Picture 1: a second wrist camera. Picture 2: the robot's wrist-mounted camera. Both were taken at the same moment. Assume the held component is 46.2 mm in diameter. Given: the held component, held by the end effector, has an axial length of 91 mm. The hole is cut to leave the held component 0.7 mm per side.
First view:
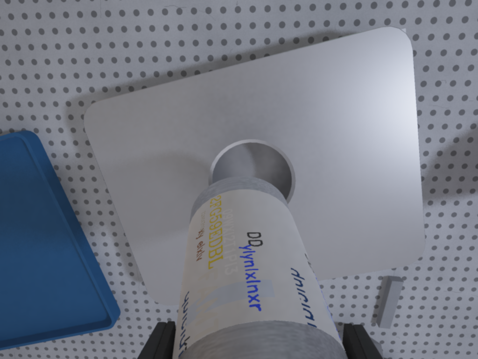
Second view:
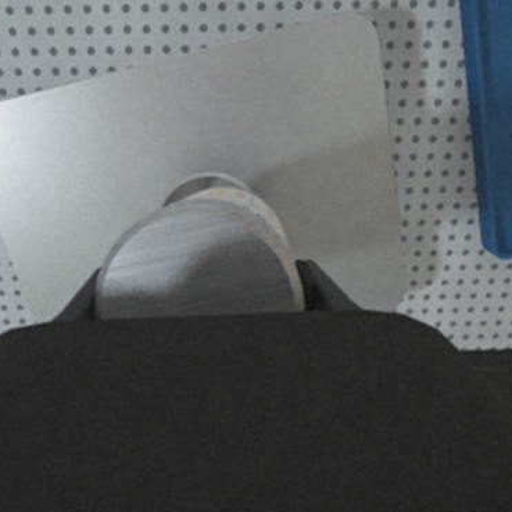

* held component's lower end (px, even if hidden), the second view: (225, 245)

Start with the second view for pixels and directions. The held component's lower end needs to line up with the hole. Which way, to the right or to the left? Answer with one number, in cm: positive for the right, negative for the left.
-0.56

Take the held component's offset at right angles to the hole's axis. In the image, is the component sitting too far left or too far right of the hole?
Right
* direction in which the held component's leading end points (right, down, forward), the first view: [-0.07, -0.47, 0.88]
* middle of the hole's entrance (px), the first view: (251, 182)
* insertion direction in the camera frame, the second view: [-0.02, -0.35, 0.94]
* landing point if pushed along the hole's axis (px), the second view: (220, 217)
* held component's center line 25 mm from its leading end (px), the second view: (220, 257)
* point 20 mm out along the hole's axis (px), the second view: (210, 241)
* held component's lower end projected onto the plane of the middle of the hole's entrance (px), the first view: (242, 189)
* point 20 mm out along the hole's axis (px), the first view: (251, 194)

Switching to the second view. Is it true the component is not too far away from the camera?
Yes

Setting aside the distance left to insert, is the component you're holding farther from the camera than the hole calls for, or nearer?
Nearer
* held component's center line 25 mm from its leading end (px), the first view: (244, 253)

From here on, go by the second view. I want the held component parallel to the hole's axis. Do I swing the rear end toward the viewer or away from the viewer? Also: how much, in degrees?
11° away

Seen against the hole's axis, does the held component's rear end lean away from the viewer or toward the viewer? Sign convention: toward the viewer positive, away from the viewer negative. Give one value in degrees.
11
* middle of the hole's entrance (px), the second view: (209, 227)
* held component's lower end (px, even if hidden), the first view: (239, 217)

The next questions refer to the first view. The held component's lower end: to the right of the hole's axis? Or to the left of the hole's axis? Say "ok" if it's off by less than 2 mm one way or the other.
left

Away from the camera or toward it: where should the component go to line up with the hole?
Toward it

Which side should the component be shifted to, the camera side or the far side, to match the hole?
The camera side, 4.9 mm.
